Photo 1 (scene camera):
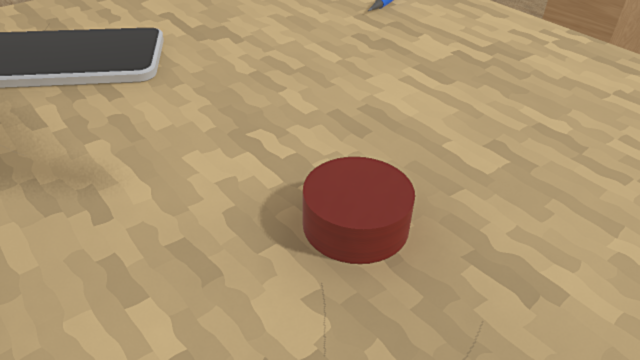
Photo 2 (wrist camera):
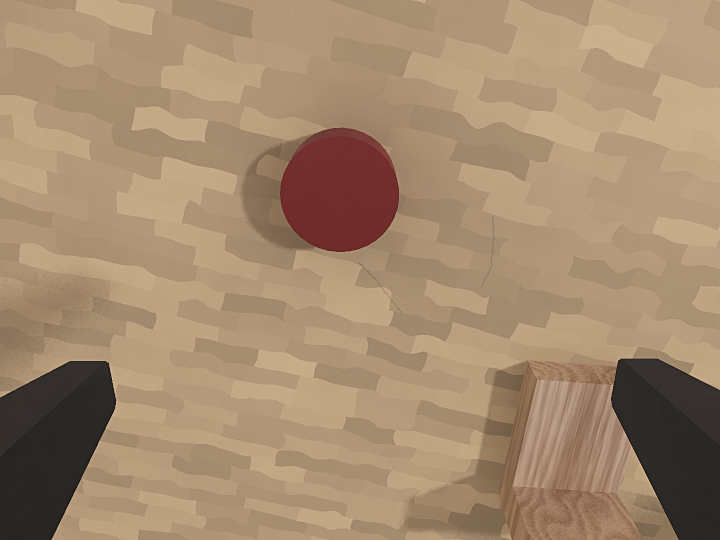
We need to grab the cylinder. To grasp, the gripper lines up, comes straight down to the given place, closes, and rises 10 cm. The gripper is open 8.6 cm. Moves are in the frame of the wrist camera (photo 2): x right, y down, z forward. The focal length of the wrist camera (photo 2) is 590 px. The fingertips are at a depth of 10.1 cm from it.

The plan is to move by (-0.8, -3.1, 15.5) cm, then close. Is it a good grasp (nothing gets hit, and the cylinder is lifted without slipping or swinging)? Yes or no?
No

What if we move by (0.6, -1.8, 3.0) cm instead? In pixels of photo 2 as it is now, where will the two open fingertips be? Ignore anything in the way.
(198, 275) and (584, 273)
